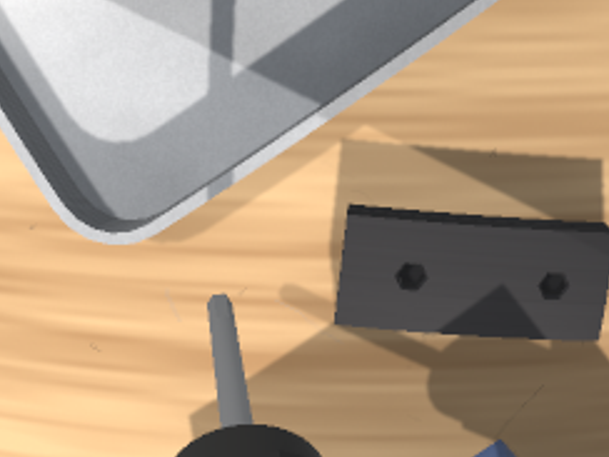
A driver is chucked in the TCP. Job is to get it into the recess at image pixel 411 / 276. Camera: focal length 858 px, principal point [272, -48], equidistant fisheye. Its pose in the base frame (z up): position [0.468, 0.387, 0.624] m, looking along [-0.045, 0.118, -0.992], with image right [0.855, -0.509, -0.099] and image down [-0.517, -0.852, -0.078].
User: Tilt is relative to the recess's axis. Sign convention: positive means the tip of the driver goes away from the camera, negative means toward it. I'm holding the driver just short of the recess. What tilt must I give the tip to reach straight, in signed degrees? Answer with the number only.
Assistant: 6
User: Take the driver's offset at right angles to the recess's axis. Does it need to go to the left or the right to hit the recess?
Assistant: right
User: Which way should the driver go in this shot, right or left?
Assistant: It should go right.
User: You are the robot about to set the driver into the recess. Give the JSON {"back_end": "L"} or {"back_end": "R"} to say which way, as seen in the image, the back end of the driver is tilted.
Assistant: {"back_end": "R"}
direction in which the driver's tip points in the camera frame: [-0.12, -0.06, 0.99]
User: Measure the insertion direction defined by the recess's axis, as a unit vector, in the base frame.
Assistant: [0.00, 0.00, -1.00]
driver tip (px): [219, 302]
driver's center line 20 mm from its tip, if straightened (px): [200, 340]
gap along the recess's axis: 12.3 mm
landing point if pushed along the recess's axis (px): [229, 284]
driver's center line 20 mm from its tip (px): [226, 355]
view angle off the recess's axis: 17°
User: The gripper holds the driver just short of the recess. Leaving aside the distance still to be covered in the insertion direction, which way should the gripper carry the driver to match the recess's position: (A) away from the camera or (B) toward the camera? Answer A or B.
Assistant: B
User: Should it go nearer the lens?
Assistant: Yes
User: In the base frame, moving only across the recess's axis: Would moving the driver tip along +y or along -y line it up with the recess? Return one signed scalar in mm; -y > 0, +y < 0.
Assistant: 16.8
